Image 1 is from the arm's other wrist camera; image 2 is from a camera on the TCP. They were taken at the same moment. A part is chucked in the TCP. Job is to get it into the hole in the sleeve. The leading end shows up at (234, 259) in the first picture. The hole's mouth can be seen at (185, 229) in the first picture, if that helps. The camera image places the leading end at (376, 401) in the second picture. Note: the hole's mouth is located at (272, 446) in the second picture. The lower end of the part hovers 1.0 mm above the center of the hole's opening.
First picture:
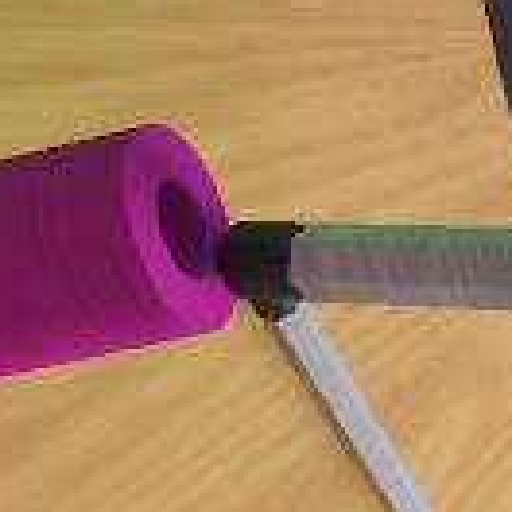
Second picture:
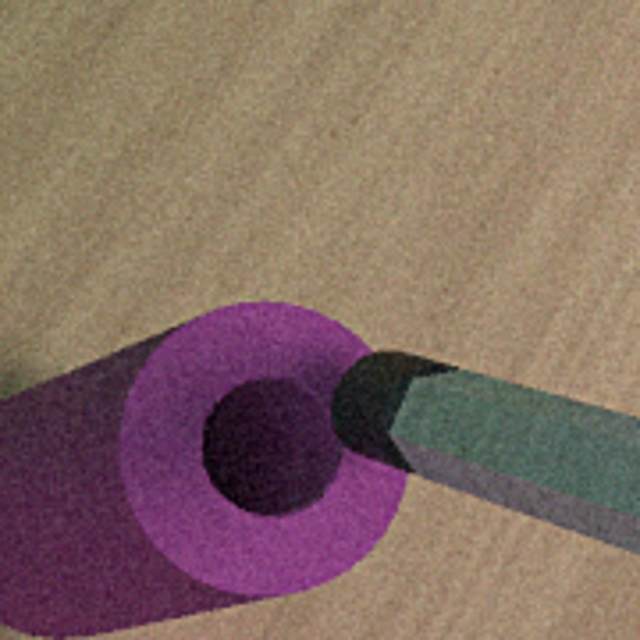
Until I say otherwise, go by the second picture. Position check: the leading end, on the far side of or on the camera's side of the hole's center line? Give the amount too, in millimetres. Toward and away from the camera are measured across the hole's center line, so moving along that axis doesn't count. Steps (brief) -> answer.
The second picture: leading end at (376, 401), hole at (272, 446)
The first picture: leading end at (234, 259), hole at (185, 229)
Let g be the gap along the axis, d the offset away from the second picture's camera, and s the offset downward in the second picture
s ≈ -0.7 mm
In the second picture it looks 6.9 mm out along the axis: 0.45 g + 0.89 d + 0.01 s = 6.9
In the first picture it looks 3.6 mm out along the axis: 0.9 g + 0.34 d - 0.26 s = 3.6
Solving: g = 1.1 mm, d = 7.2 mm
Answer: 7.2 mm to the far side
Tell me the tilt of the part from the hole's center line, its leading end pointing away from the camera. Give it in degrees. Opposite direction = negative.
4
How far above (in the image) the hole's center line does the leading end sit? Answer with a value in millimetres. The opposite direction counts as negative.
0.7
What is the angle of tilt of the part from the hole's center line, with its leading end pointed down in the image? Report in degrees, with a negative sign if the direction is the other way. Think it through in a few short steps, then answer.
Leading end at (376, 401)
20 mm back along its center line: (540, 453)
If it were straight, that would be at (539, 348)
The difference has a component of 100.2 px down in the image
At about 16.3 px/mm, that's 100.2 / 16.3 = 6.1 mm
Its rear end leans asin(6.1 / 20) = 18° that way, so its leading end points up in the image
Answer: -18
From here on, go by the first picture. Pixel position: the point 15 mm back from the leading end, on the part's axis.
(370, 264)
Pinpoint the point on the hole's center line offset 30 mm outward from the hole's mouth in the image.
(498, 157)
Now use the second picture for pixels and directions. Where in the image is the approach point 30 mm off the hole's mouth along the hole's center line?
(524, 366)
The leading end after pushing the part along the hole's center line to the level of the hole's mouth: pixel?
(368, 403)
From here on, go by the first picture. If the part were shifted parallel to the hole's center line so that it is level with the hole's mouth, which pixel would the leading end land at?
(225, 261)
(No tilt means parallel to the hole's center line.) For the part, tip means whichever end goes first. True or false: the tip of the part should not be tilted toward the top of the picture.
True
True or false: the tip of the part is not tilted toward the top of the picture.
False
